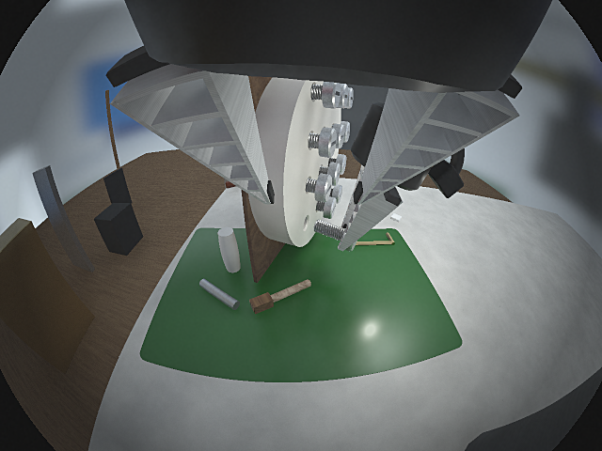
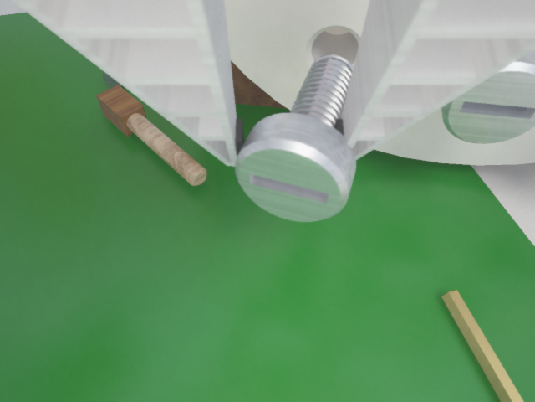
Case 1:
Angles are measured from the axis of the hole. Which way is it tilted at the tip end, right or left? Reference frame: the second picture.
right
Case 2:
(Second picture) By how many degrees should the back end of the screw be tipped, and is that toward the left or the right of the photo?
10°, toward the right.
